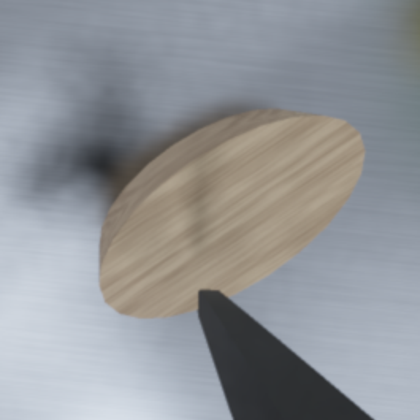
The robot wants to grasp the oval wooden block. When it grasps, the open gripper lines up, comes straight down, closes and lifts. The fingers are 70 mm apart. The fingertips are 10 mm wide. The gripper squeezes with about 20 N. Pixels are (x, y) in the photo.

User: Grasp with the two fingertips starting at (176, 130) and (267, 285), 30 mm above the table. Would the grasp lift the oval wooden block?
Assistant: Yes.
